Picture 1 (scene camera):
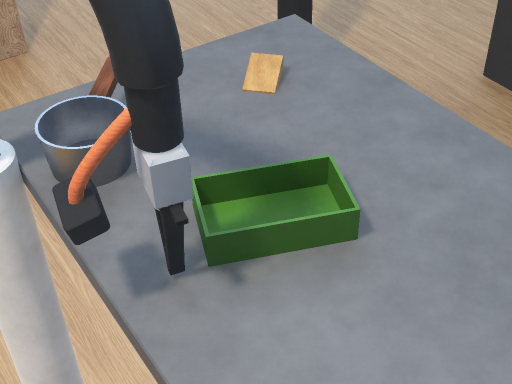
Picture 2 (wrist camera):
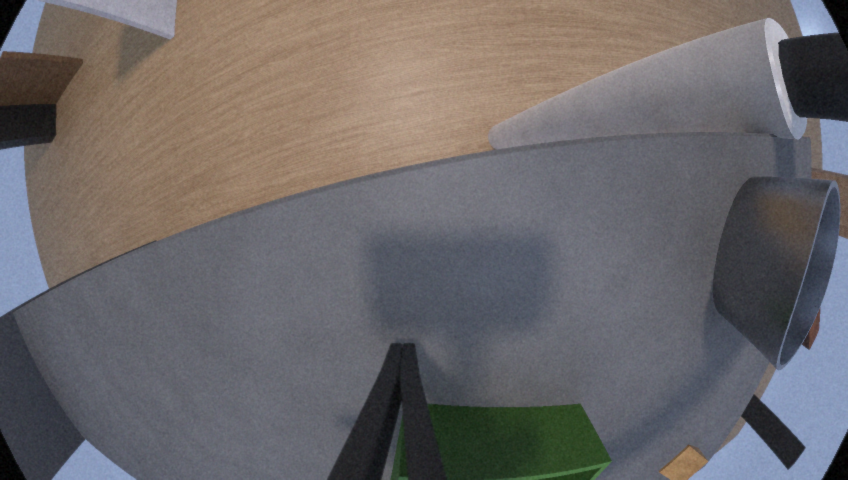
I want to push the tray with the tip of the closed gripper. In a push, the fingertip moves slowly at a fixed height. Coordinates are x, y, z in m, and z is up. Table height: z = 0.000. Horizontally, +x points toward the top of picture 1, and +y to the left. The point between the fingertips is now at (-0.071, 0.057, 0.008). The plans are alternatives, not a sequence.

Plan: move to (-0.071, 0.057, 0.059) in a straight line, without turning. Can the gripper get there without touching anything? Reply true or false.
true

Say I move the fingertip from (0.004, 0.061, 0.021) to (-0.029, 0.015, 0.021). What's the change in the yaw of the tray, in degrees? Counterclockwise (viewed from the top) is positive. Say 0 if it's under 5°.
16

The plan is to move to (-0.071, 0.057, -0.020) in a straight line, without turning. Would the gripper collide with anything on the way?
Yes

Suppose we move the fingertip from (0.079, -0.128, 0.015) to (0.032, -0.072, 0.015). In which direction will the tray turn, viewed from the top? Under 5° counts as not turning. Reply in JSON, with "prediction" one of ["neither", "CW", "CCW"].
{"prediction": "neither"}

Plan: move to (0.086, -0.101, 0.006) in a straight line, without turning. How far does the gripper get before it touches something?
About 0.028 m

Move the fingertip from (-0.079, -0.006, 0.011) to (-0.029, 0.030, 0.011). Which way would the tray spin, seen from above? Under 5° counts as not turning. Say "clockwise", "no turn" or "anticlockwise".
clockwise

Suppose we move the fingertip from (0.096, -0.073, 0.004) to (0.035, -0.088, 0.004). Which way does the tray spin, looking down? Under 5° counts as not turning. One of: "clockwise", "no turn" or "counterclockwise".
clockwise

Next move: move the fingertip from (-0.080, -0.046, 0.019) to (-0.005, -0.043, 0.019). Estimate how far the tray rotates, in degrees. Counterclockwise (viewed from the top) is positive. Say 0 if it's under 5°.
0

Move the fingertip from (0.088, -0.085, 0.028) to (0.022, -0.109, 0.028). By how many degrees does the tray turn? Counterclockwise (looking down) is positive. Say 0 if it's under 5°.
-27

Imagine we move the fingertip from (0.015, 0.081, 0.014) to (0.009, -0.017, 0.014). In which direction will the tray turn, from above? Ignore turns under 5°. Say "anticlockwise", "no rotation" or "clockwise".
no rotation

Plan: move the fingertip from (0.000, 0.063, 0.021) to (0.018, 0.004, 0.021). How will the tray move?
It slides, and turns clockwise by about 5° (seen from above).

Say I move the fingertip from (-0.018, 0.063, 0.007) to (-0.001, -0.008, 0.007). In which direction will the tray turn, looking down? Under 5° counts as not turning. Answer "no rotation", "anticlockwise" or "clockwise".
no rotation
